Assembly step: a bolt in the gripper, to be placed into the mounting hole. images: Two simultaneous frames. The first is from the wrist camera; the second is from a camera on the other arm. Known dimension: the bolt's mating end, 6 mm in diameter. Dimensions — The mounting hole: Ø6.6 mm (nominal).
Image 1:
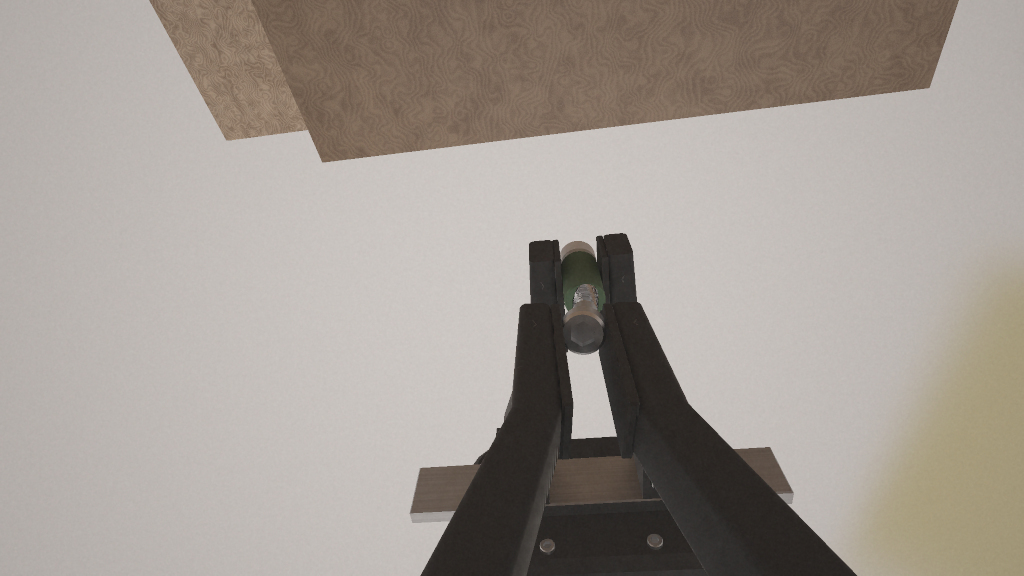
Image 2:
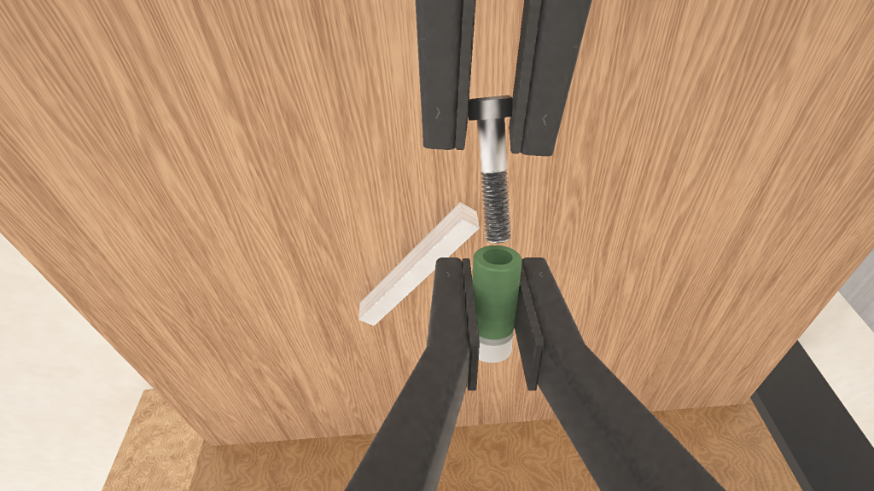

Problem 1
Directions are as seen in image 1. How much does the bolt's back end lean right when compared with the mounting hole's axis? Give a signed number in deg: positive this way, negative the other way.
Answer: -4
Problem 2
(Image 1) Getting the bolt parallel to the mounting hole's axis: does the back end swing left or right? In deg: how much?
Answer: Right, 4°
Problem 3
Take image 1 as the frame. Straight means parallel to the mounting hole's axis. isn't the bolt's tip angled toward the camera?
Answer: no
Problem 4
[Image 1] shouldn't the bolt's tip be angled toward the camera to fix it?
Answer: yes
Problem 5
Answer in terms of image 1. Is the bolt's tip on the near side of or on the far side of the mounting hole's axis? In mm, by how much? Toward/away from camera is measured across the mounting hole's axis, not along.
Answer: Near side, 3.2 mm
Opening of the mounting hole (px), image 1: (585, 301)
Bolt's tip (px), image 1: (586, 294)
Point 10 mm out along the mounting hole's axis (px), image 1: (588, 321)
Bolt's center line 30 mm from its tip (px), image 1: (582, 332)
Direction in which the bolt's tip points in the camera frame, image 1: [0.16, -0.24, 0.96]
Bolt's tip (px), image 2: (498, 239)
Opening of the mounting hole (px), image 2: (497, 256)
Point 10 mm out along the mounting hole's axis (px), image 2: (501, 216)
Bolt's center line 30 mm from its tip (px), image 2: (489, 100)
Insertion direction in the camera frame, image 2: [0.00, 0.86, 0.52]
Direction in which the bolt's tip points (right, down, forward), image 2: [0.10, 0.95, 0.28]
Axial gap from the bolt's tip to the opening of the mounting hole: 2.5 mm
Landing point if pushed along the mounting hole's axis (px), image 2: (497, 249)
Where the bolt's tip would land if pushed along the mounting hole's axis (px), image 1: (585, 290)
